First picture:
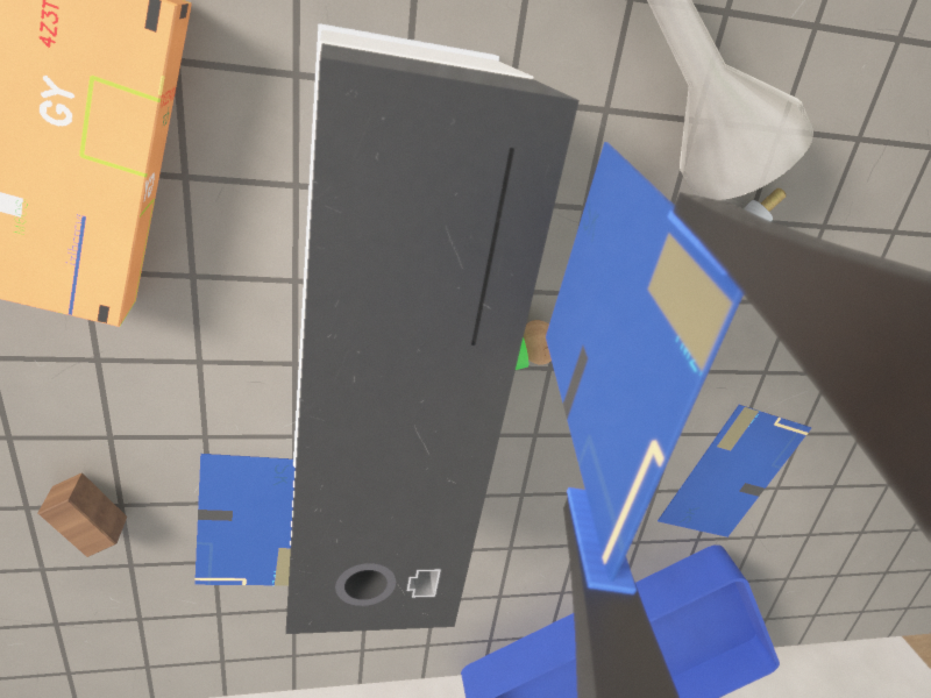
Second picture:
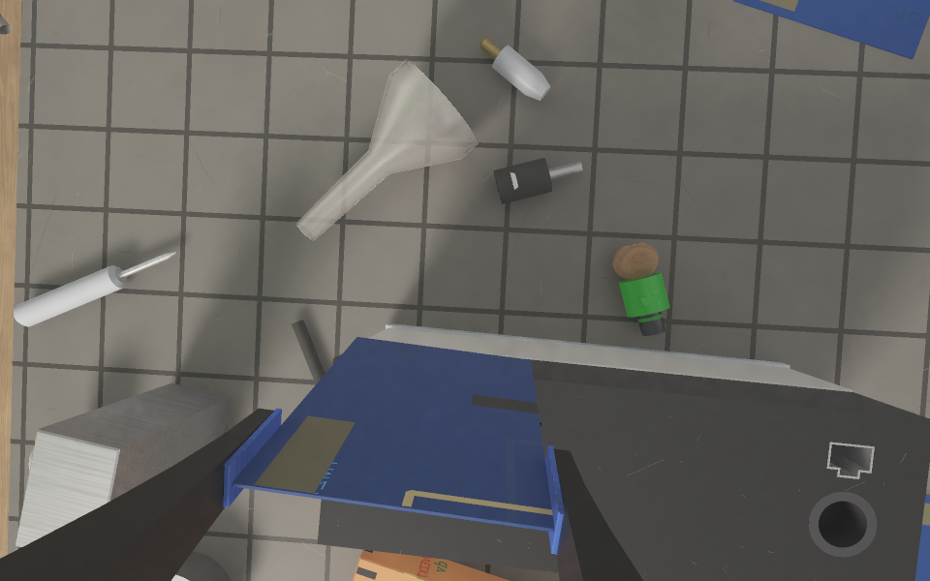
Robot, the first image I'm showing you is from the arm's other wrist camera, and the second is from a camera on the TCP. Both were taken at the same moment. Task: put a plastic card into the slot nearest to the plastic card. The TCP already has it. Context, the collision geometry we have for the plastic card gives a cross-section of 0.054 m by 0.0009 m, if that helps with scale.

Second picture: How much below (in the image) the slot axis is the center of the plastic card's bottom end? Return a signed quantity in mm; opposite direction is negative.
-21.2
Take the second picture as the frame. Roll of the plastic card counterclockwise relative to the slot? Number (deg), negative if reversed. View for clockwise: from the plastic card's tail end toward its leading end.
-2.1
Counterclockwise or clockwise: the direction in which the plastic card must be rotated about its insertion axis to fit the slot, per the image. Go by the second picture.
counterclockwise
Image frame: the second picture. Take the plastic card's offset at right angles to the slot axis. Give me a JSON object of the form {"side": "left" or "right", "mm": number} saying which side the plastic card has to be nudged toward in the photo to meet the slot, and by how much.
{"side": "right", "mm": 3.3}
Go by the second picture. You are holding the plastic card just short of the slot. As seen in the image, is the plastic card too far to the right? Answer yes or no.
No
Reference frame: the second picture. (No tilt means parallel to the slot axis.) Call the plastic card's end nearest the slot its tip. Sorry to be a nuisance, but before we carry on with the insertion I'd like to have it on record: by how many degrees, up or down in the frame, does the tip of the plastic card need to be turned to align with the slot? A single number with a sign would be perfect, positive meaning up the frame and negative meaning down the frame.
-9.8°
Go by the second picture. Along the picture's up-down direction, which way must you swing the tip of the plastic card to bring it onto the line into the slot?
Downward
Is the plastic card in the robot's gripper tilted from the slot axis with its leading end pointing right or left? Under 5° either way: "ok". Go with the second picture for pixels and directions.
ok
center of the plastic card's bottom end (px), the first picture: [574, 246]
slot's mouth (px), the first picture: [491, 254]
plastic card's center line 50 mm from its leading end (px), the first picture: [616, 334]
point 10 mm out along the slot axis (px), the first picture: [500, 268]
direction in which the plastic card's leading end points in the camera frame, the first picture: [-0.01, -0.48, 0.88]
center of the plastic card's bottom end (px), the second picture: [443, 349]
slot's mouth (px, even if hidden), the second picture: [454, 415]
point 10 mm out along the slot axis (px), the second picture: [452, 423]
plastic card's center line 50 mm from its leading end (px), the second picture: [421, 416]
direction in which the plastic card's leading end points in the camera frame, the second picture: [0.05, -0.20, 0.98]
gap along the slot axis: 3.0 mm
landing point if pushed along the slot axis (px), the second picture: [444, 348]
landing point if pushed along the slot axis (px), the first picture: [570, 242]
